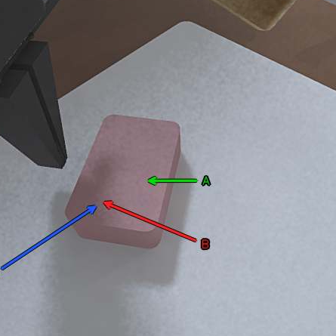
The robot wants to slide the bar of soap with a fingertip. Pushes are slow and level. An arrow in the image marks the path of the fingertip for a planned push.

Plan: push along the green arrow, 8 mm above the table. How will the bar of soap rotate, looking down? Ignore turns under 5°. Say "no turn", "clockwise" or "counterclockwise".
no turn
